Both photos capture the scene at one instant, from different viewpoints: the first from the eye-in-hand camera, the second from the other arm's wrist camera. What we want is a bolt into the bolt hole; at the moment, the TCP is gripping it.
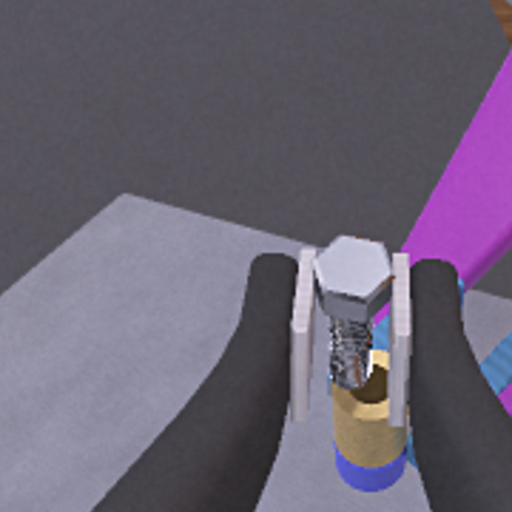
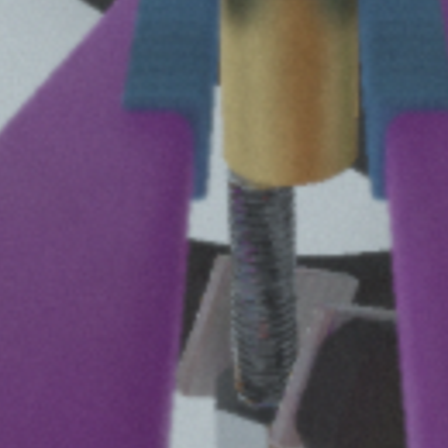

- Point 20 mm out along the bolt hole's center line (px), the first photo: (370, 314)

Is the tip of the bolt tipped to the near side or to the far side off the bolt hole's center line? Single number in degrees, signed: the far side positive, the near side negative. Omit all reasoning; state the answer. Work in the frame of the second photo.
1.6
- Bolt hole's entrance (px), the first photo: (370, 384)
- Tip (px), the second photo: (260, 169)

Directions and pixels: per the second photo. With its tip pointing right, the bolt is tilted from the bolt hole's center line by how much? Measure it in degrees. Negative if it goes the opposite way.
-1.0
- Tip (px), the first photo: (349, 372)
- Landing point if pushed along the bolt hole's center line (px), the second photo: (260, 140)
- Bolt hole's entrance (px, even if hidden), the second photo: (289, 150)
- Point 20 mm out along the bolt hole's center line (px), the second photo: (289, 344)
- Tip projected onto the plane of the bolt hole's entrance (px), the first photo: (349, 381)
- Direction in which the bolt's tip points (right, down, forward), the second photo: [-0.02, -0.90, -0.43]

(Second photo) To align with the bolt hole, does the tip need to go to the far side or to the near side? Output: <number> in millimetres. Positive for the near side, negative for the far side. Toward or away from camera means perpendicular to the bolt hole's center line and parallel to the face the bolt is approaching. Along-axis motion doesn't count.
2

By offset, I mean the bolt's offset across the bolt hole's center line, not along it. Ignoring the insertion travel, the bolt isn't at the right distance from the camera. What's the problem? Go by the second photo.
It's too far from the camera.

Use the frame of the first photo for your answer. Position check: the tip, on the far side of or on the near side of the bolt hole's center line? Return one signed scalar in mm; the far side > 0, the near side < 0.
0

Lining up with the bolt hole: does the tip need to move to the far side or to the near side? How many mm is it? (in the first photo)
0 mm
